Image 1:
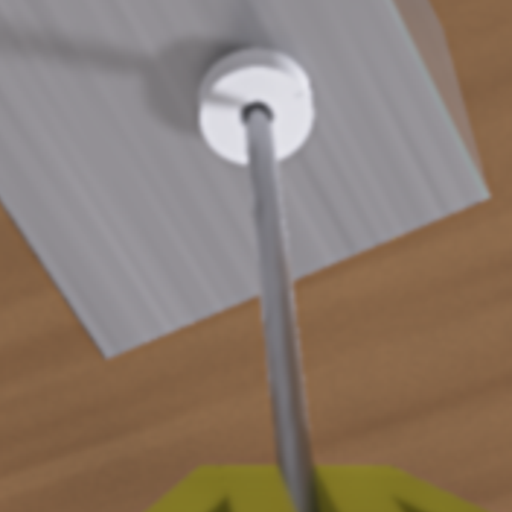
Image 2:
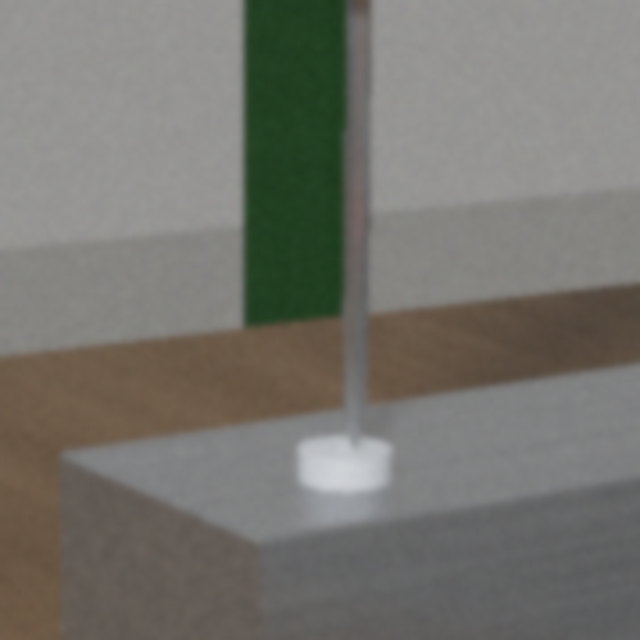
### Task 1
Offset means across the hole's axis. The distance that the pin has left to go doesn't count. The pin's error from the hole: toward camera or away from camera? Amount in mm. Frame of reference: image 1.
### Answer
Toward camera, 1 mm.

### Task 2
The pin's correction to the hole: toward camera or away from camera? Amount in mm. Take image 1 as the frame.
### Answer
Away from camera, 1 mm.

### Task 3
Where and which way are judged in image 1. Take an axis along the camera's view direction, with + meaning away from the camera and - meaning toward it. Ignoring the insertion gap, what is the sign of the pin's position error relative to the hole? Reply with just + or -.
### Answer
-
